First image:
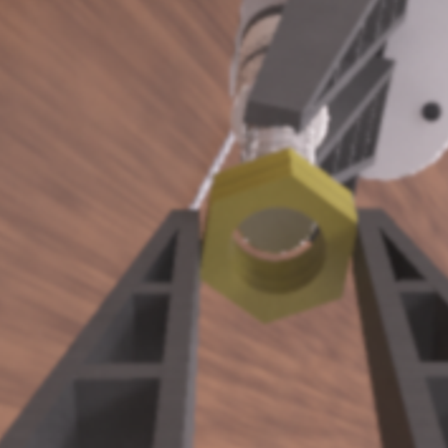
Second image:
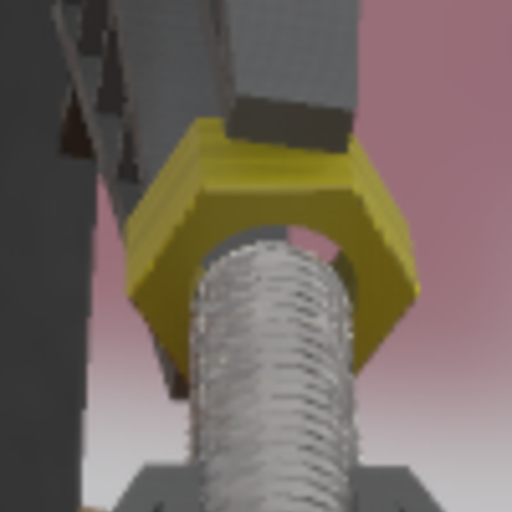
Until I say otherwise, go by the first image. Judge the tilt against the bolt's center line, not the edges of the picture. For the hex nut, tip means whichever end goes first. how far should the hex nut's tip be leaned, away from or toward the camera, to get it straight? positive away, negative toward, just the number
+3°
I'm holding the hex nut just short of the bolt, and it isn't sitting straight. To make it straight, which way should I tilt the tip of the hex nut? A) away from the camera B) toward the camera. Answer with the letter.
A
